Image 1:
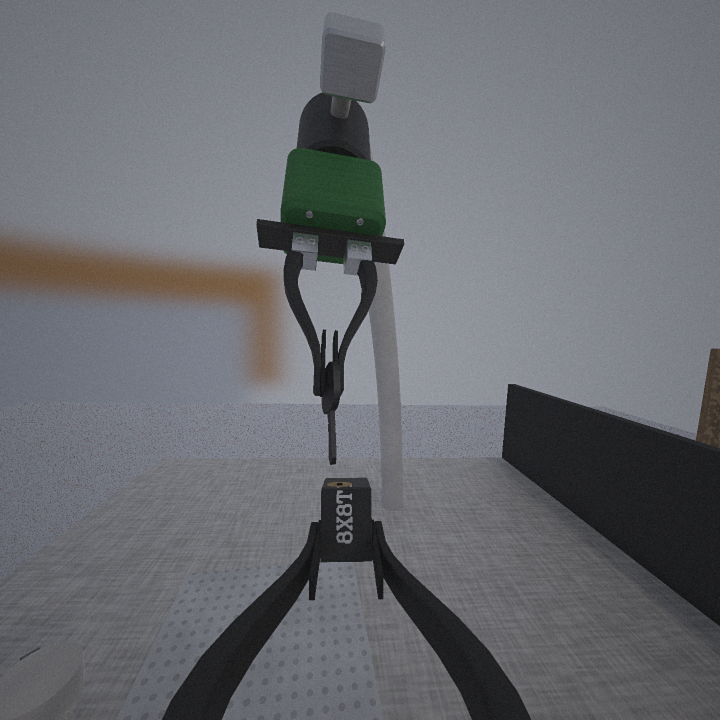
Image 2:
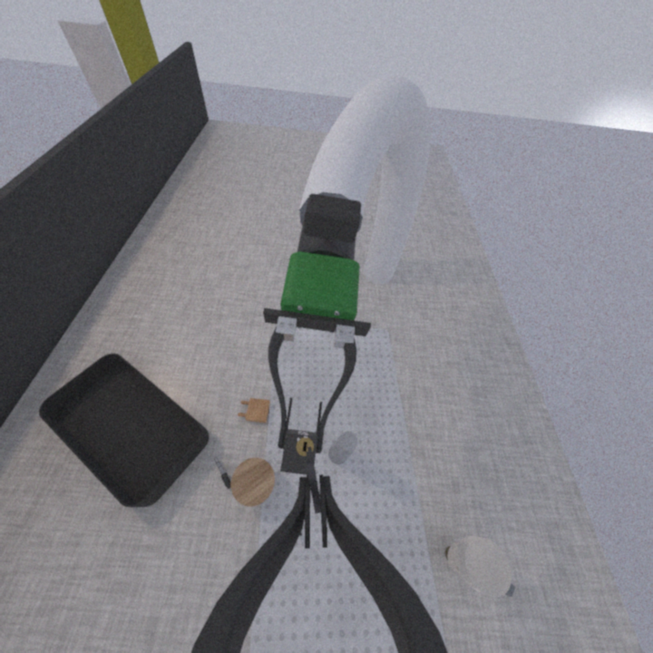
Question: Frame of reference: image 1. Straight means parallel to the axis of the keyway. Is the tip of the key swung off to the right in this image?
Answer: Yes.

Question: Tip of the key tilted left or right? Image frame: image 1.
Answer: Right

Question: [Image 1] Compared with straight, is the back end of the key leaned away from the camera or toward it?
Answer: Away from the camera

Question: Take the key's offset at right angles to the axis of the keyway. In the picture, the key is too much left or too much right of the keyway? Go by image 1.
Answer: Too much left
